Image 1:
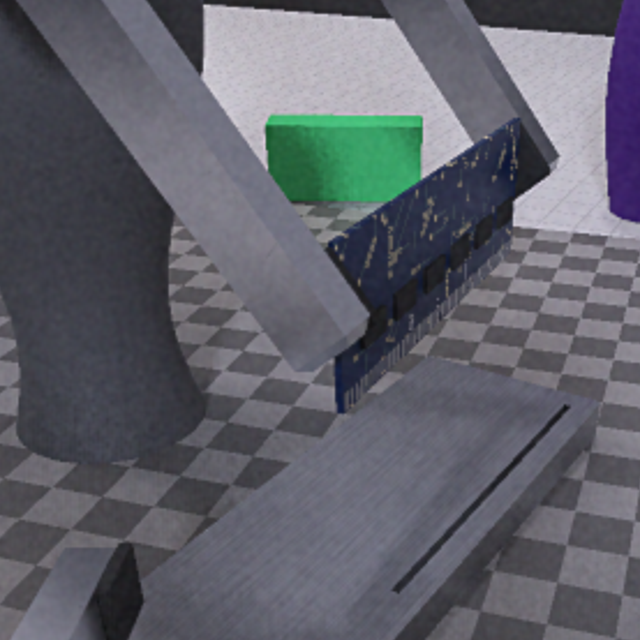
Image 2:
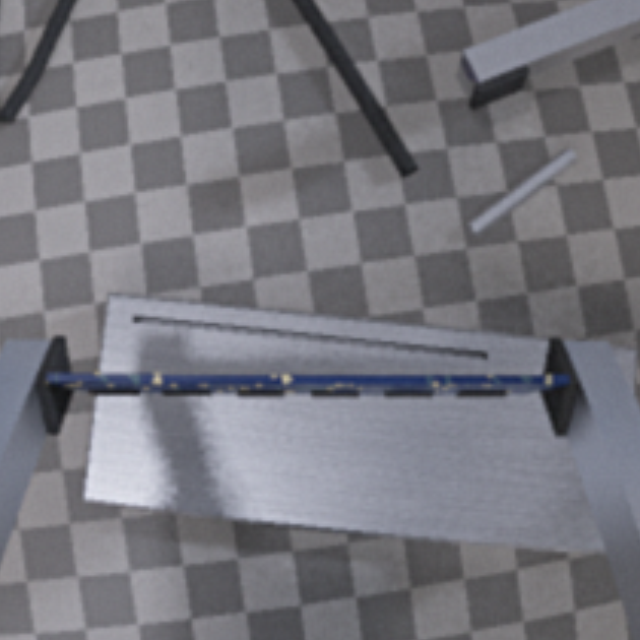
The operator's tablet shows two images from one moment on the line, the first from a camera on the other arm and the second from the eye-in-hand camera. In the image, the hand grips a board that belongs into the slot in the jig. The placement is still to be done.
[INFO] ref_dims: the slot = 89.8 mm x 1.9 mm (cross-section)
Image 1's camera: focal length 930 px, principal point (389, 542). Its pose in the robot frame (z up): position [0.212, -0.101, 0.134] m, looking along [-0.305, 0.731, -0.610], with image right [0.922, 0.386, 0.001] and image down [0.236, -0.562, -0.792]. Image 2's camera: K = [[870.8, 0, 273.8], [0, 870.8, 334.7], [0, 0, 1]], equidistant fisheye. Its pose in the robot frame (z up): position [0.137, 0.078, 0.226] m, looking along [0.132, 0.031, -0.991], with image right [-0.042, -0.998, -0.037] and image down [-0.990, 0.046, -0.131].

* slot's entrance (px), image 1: (493, 485)
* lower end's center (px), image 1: (436, 321)
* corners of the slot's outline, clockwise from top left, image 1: (561, 407), (568, 409), (403, 588), (395, 585)
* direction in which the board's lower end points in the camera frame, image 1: [0.00, 0.79, 0.61]
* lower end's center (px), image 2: (307, 391)
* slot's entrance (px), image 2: (309, 337)
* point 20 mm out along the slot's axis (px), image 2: (310, 325)
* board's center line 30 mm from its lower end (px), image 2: (307, 380)
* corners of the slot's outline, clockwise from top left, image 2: (140, 315), (480, 350), (480, 358), (139, 323)
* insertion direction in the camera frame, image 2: [0.04, 0.13, 0.99]
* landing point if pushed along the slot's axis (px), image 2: (306, 401)
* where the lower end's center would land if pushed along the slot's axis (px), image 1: (431, 468)

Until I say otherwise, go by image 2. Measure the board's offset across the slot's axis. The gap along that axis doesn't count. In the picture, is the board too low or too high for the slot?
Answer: It's too low in the picture.

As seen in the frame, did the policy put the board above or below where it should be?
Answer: Below

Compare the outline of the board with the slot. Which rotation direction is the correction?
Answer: Clockwise

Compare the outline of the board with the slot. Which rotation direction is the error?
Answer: Counterclockwise
